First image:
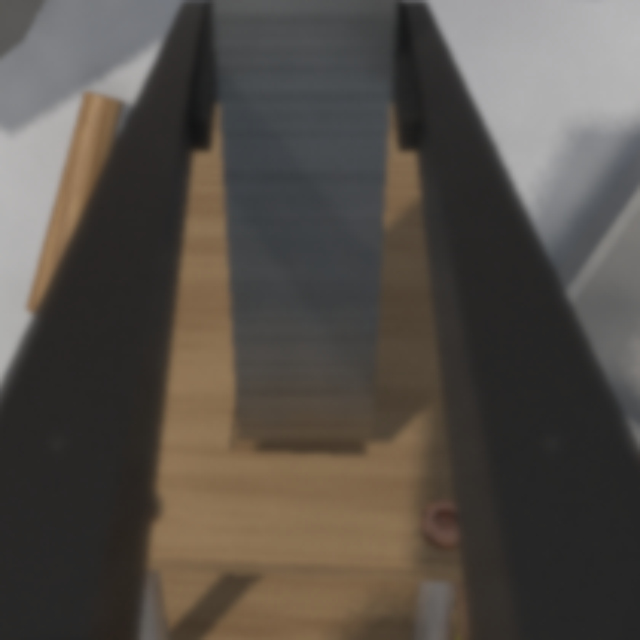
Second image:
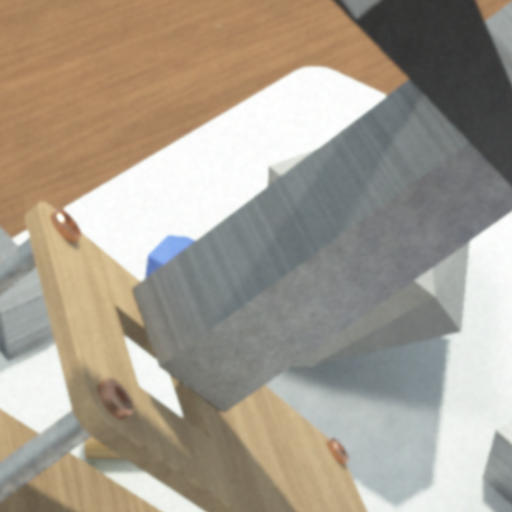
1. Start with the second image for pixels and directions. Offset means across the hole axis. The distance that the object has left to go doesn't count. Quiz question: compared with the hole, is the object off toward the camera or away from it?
Toward it
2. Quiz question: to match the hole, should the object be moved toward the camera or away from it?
Away from it
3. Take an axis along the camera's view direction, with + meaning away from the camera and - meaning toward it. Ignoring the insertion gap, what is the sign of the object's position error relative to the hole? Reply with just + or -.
-
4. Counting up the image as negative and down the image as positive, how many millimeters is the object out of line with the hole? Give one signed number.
-1.1 mm
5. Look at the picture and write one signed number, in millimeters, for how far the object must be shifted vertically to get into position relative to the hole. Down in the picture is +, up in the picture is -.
+1.1 mm
